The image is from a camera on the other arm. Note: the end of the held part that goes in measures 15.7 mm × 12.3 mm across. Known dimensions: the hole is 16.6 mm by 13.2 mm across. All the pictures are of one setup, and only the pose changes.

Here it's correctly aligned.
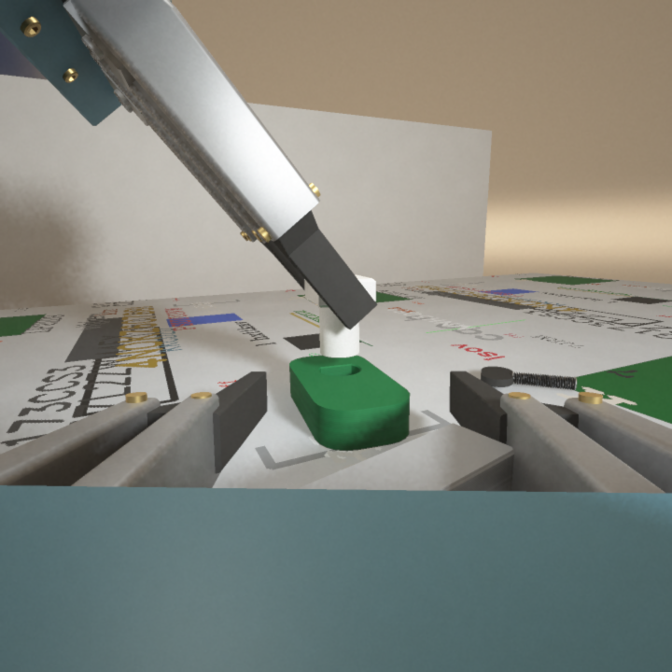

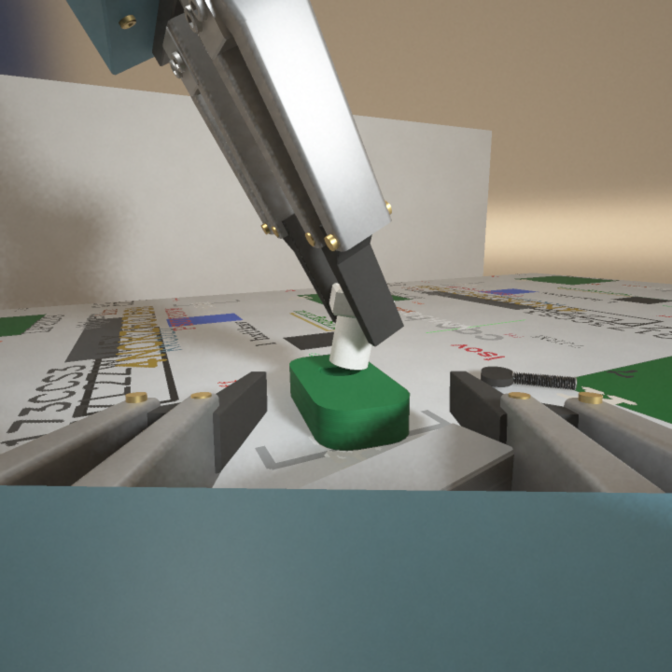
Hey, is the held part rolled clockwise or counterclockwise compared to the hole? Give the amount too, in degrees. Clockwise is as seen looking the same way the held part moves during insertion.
Clockwise, 13°

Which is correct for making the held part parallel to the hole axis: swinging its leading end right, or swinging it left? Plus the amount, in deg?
Right, 11°

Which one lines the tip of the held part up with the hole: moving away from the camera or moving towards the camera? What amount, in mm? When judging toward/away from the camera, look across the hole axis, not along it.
Towards, 0.3 mm

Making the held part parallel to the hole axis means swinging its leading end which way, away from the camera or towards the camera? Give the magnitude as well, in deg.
0°

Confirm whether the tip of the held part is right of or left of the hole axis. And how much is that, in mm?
Right, 3.5 mm
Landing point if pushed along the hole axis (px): (348, 368)
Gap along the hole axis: 2.5 mm

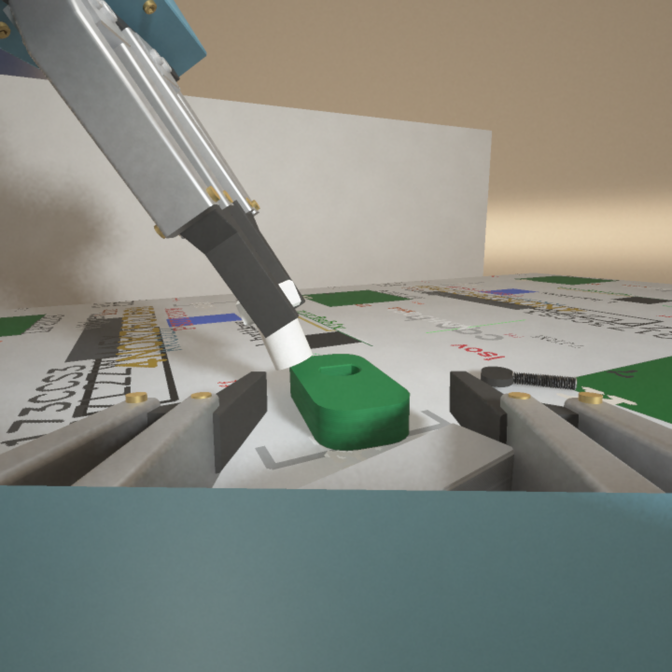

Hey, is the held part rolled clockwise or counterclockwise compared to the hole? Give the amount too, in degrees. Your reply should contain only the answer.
Clockwise, 6°

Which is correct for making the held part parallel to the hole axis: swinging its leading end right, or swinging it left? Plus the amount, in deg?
Left, 21°

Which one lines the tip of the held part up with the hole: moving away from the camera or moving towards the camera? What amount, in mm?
Away, 3.4 mm

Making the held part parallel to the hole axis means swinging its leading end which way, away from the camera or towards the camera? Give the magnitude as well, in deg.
Away, 5°

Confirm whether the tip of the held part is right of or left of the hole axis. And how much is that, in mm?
Left, 18.2 mm
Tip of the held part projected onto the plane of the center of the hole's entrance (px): (294, 373)
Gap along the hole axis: 4.8 mm

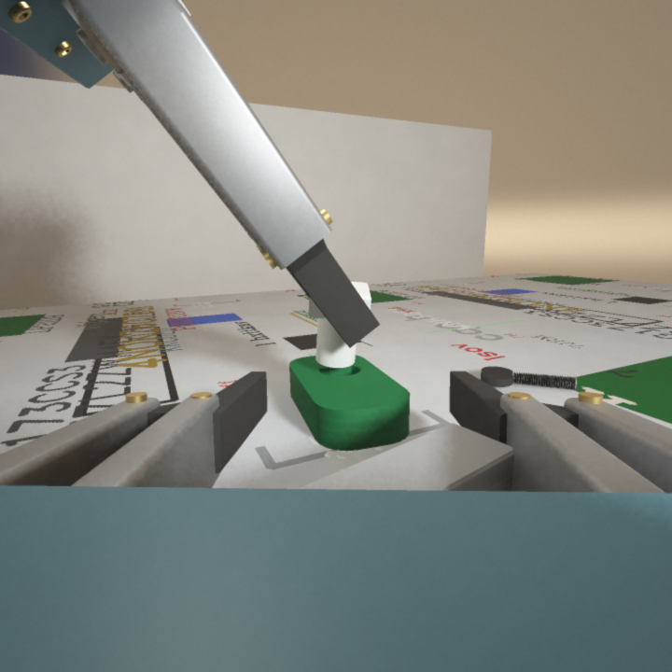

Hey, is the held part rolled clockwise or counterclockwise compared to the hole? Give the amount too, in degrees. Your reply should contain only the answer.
Clockwise, 18°

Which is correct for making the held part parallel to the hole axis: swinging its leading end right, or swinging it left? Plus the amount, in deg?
Right, 5°

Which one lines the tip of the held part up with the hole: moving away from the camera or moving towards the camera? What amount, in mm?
Away, 0.6 mm

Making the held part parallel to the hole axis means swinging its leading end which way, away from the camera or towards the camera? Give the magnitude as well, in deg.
Towards, 8°

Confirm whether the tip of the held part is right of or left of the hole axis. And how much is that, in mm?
Left, 1.8 mm
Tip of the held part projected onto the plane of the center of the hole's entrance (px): (335, 369)
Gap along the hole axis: 4.3 mm

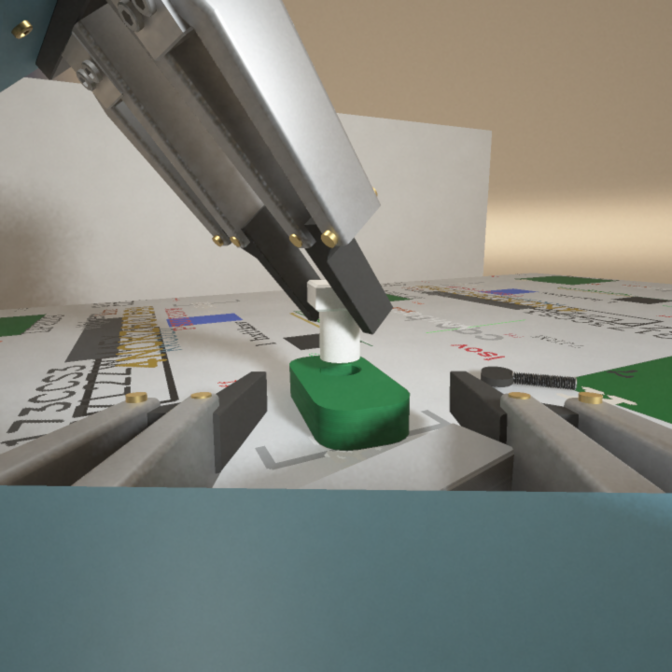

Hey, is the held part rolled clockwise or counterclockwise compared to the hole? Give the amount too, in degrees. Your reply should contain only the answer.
Clockwise, 5°

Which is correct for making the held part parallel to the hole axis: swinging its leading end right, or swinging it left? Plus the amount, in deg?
Right, 1°

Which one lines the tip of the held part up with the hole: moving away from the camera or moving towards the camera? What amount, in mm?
Away, 2.8 mm

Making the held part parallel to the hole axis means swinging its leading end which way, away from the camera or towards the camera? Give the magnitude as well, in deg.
Away, 1°

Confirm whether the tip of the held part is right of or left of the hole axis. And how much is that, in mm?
Right, 0.1 mm
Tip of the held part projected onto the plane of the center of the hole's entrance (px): (340, 371)
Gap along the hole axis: 5.8 mm

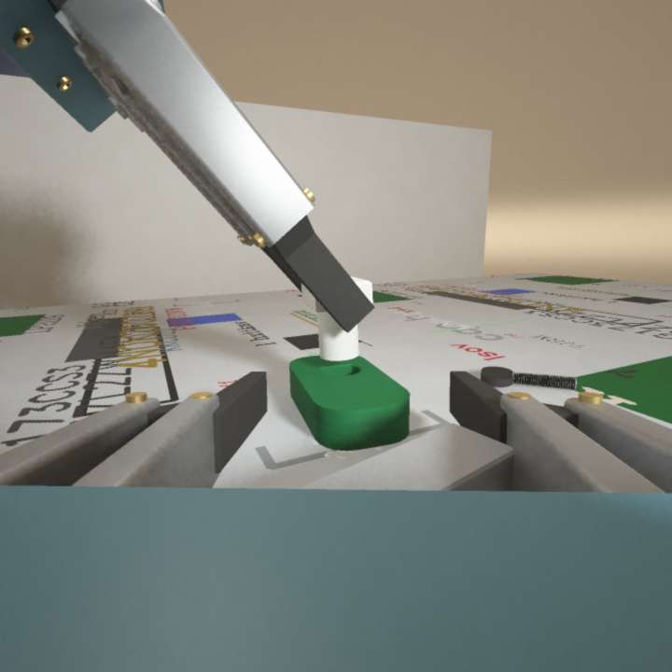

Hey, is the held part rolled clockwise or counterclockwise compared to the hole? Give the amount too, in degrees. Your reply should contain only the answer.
0°

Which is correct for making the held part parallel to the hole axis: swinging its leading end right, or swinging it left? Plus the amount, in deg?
Left, 3°

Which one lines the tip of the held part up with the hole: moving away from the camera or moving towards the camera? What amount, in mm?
Towards, 0.4 mm

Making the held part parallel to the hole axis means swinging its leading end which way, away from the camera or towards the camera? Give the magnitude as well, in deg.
Towards, 1°

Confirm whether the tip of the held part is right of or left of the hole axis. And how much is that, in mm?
Left, 0.1 mm
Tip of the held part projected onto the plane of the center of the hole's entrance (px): (339, 368)
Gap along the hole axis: 5.9 mm

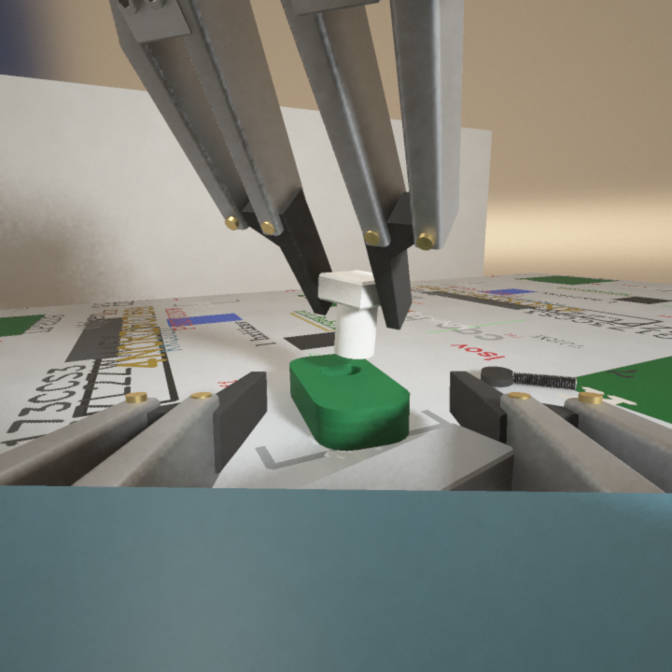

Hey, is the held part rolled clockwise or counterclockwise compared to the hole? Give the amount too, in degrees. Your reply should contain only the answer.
Counterclockwise, 28°

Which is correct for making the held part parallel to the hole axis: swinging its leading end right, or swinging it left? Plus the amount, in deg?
Right, 5°

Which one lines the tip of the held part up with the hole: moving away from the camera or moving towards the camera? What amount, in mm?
Away, 4.9 mm

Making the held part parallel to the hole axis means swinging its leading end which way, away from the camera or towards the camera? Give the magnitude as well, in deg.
Towards, 4°

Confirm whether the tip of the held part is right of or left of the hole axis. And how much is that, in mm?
Right, 5.6 mm
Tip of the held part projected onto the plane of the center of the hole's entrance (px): (353, 372)
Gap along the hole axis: 8.5 mm

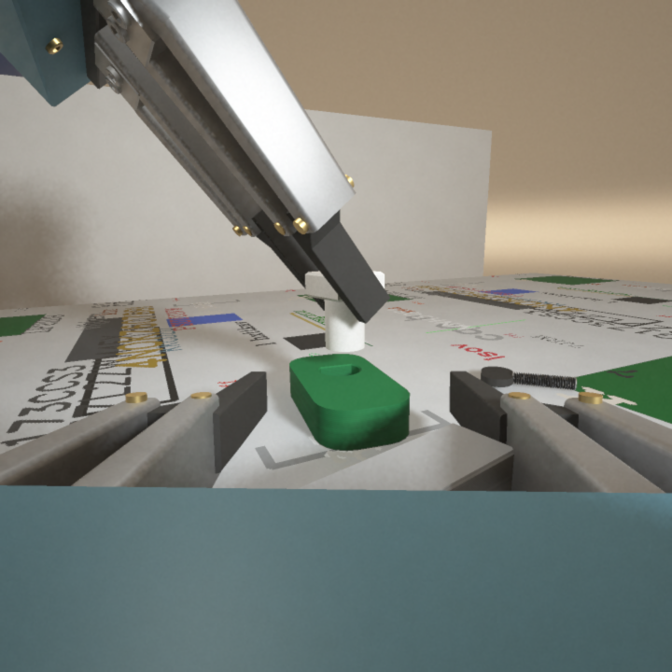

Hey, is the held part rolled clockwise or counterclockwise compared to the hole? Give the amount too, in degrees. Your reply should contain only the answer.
Counterclockwise, 18°

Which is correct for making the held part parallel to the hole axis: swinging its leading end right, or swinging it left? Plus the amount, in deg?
0°

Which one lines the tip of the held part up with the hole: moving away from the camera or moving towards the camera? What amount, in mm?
Towards, 0.8 mm

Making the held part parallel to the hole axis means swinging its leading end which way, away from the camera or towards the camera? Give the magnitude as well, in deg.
0°

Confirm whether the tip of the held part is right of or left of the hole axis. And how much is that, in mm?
Right, 2.2 mm
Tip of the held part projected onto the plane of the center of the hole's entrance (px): (345, 368)
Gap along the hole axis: 9.2 mm
